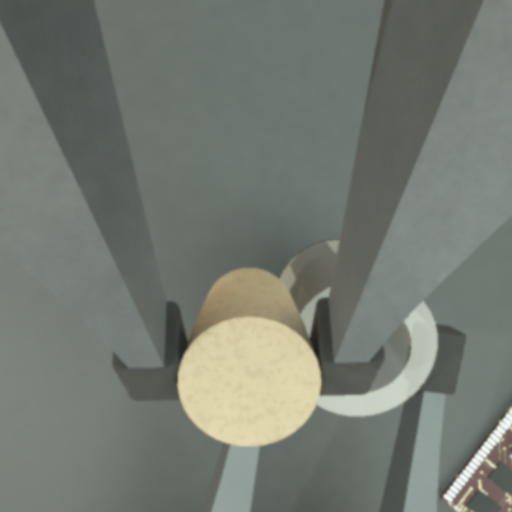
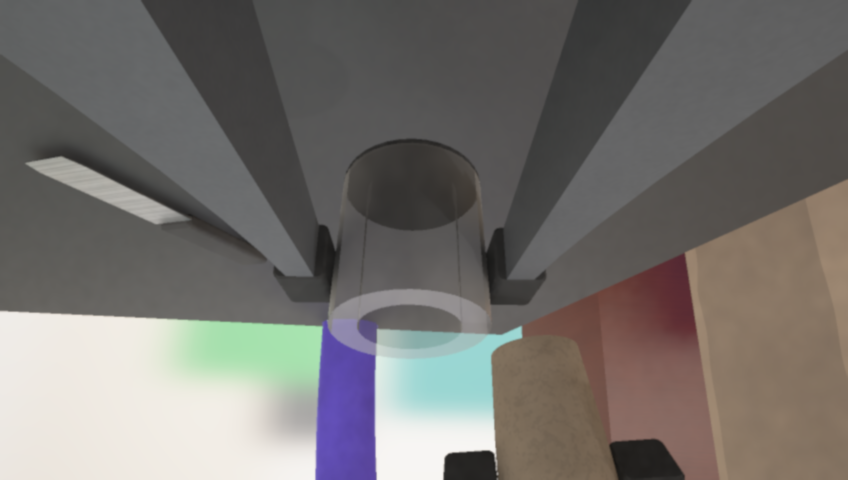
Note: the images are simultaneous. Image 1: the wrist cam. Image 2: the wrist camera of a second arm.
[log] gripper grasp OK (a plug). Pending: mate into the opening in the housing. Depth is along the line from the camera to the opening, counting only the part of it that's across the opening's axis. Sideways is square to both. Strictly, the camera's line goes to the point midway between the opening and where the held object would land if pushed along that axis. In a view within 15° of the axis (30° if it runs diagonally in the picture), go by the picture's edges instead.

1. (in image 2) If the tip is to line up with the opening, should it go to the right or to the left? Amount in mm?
left, 28.4 mm
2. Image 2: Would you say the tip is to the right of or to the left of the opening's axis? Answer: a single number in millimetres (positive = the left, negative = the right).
-28.4
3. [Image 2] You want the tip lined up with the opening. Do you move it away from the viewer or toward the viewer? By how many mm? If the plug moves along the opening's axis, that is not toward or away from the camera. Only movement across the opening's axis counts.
toward, 11.0 mm
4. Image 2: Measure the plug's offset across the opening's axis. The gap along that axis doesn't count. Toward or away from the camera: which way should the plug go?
Toward the camera
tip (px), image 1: (249, 310)
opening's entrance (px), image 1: (363, 349)
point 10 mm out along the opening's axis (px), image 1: (372, 365)
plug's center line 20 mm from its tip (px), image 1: (249, 342)
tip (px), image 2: (533, 353)
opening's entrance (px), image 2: (409, 328)
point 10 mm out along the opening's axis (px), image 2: (409, 371)
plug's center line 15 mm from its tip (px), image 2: (545, 417)
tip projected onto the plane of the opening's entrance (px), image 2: (532, 342)
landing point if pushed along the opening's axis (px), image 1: (248, 306)
